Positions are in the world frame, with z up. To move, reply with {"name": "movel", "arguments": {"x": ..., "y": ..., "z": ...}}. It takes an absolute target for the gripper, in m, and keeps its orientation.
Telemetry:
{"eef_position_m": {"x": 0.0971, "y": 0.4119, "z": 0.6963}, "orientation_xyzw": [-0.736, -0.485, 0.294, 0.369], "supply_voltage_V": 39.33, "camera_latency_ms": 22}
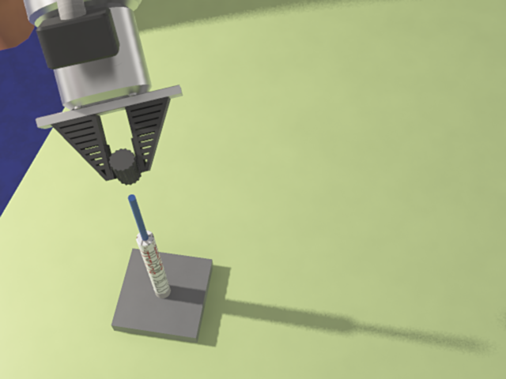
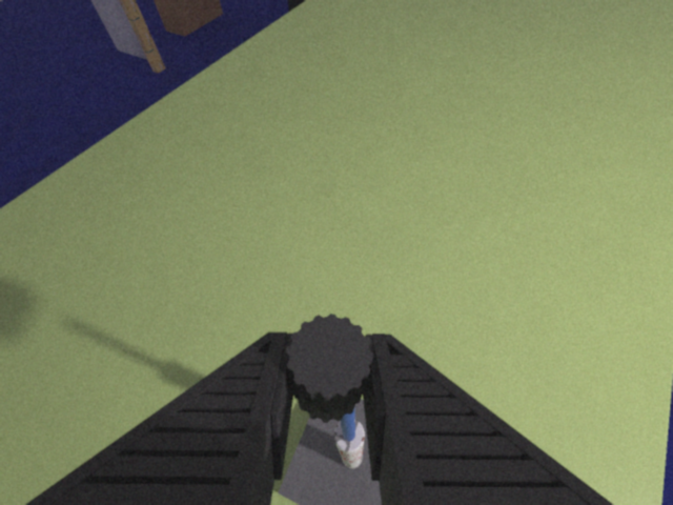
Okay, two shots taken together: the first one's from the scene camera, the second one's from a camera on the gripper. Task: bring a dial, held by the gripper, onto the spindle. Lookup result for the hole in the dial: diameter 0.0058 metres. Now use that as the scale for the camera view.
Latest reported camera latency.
22 ms
